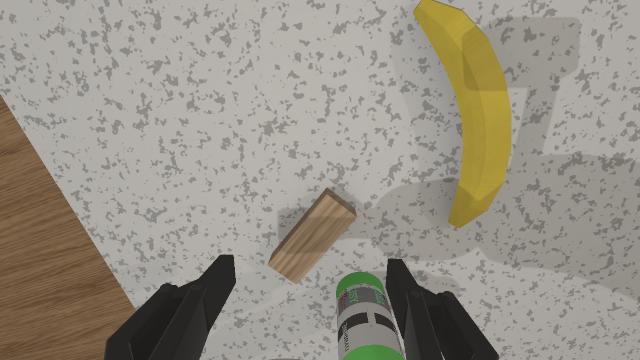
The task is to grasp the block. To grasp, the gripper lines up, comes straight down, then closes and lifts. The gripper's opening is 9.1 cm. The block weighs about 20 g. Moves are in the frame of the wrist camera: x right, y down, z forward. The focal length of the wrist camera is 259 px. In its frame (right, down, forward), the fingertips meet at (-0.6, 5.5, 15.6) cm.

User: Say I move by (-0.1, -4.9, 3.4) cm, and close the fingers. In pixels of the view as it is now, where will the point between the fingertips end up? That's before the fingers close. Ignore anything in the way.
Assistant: (310, 188)

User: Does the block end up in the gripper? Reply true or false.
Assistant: false
